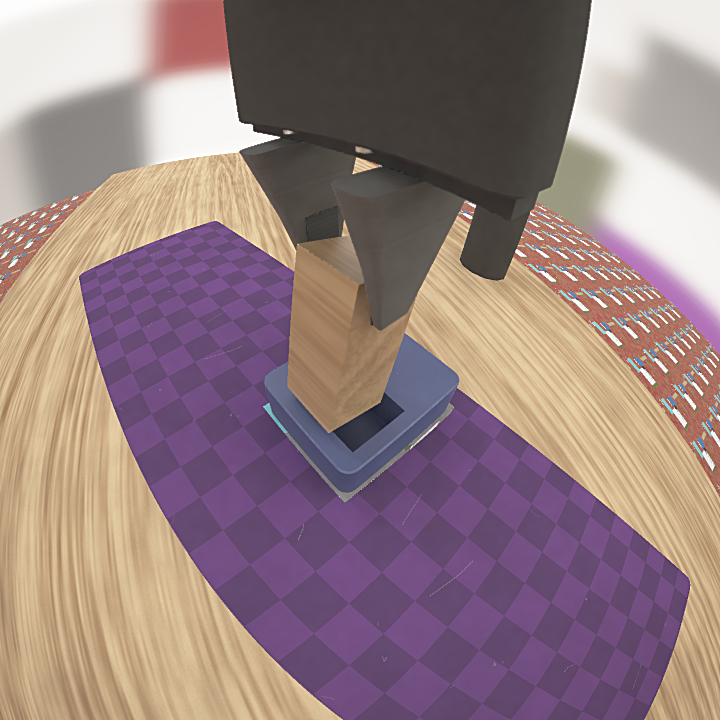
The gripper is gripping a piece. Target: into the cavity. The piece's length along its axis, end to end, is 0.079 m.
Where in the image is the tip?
(334, 394)
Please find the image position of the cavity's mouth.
(355, 407)
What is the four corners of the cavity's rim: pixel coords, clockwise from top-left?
(306, 403), (358, 369), (404, 410), (352, 452)
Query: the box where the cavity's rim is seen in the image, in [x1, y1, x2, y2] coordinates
[306, 369, 404, 452]
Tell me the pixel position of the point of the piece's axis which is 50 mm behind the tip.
(349, 316)
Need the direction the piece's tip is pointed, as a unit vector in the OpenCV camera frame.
[-0.18, 0.73, 0.66]
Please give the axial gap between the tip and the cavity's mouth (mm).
3 mm
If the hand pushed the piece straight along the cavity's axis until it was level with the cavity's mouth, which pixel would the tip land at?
(333, 398)
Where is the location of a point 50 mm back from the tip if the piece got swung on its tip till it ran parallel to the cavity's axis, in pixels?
(334, 324)
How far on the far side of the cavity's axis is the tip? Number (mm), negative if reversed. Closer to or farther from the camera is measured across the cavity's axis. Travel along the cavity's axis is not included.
5
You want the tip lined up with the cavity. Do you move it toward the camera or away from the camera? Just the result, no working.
Toward
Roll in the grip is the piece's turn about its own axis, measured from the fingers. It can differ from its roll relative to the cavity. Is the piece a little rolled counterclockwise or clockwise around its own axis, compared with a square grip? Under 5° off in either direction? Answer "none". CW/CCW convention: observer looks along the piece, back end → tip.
none
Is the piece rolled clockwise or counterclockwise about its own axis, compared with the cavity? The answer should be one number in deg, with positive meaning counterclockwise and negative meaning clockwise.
-1
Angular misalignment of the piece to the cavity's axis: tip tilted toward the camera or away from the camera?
Toward
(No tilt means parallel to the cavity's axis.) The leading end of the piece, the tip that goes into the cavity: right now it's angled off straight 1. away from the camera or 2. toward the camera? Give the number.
2
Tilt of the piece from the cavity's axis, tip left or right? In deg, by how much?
Left, 7°
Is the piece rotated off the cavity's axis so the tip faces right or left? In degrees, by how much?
Left, 7°
